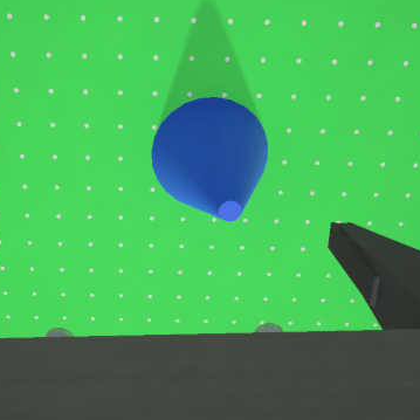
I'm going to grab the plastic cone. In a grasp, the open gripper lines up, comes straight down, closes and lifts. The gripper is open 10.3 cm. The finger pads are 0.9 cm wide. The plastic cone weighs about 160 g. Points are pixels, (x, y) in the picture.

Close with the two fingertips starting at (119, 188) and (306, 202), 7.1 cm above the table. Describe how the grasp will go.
It's held firmly, and lifts cleanly.
